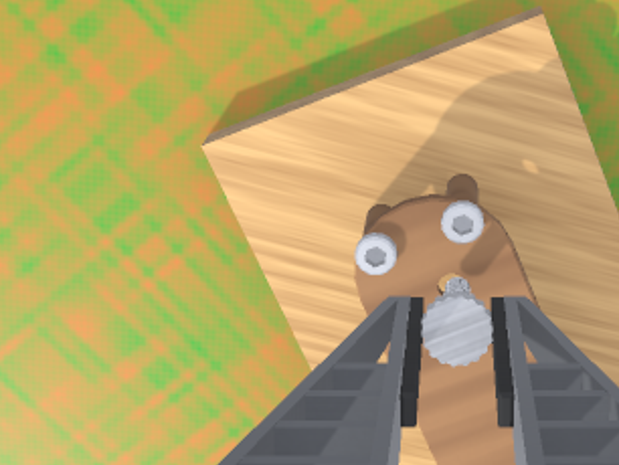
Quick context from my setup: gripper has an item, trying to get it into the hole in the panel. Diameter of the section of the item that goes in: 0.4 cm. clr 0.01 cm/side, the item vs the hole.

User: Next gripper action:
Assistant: Swing the item's back end 11° away from the camera, pivoting on its tip. Shift the item 1 mm left and 1 mm away from the camera. Then guide it straight in.
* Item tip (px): (457, 289)
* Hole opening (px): (451, 286)
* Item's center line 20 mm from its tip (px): (457, 326)
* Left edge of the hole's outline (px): (437, 286)
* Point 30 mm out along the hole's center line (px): (450, 385)
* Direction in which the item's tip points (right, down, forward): [0.00, -0.16, 0.99]
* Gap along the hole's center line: 2 mm
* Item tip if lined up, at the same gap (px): (451, 293)
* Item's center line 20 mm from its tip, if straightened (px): (457, 352)
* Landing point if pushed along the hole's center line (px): (457, 283)
